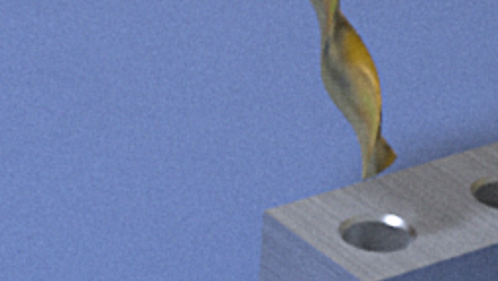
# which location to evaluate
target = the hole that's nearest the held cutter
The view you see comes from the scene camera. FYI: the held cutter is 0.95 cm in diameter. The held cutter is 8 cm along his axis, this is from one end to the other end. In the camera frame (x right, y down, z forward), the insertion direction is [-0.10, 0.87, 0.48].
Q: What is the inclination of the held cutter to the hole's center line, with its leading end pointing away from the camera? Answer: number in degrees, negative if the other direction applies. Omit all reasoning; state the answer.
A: -4
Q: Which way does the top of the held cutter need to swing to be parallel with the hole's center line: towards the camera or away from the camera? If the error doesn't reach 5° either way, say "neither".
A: neither
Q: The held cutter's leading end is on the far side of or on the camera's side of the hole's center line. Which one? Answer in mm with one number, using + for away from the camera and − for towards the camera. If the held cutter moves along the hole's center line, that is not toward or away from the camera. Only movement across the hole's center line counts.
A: -0.9
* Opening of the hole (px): (377, 233)
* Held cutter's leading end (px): (379, 166)
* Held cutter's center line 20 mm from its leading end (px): (345, 62)
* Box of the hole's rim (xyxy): [343, 216, 411, 249]
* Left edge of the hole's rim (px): (343, 229)
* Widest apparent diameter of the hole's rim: 69 px
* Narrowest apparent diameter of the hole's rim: 33 px
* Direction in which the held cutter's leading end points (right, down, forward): [0.27, 0.87, 0.41]
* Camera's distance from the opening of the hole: 51.2 cm
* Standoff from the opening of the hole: 13.5 mm
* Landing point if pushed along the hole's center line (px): (373, 235)
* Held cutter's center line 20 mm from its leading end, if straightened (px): (389, 61)
